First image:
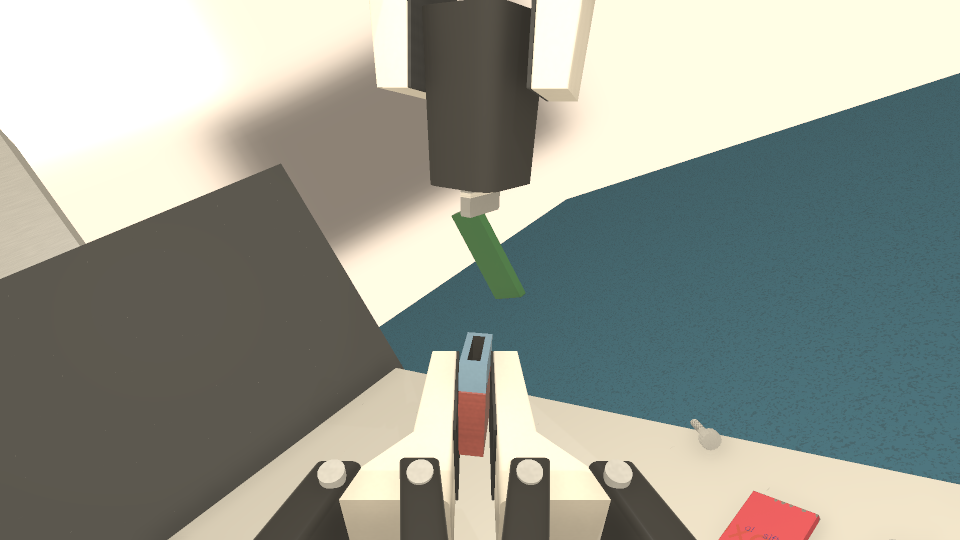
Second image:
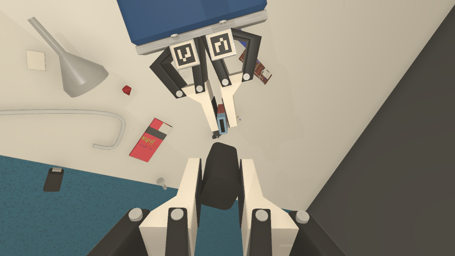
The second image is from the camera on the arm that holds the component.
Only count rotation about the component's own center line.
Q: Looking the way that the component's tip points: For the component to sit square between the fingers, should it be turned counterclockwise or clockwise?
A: Counterclockwise
